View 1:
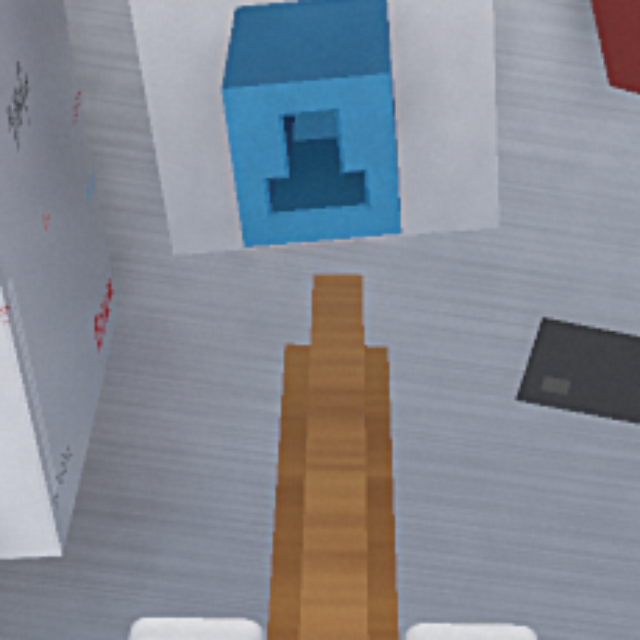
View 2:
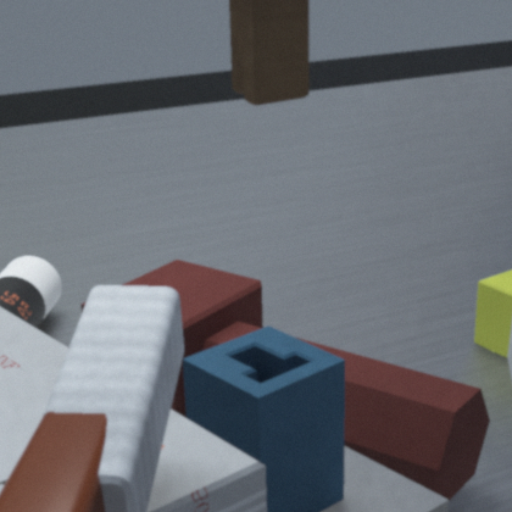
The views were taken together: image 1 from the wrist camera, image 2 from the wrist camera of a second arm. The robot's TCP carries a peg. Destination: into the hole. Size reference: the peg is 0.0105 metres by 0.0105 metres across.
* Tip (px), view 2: (263, 96)
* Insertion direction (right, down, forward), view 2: [-0.01, 0.90, 0.44]
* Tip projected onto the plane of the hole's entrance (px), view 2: (269, 349)
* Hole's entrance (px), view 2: (263, 359)
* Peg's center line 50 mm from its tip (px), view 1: (333, 632)
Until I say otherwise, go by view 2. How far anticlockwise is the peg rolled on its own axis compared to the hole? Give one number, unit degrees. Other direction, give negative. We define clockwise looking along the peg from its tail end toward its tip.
-7
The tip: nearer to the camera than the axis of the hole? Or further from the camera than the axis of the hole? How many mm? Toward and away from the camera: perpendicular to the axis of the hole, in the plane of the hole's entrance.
Further, 4.1 mm
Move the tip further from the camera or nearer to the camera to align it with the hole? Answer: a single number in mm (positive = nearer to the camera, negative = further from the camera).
4.1
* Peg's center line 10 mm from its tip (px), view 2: (261, 31)
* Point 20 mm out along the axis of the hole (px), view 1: (310, 236)
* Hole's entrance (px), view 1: (314, 163)
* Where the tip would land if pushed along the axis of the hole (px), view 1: (340, 141)
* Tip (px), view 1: (337, 319)
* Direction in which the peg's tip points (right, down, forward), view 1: [0.01, -0.67, 0.74]
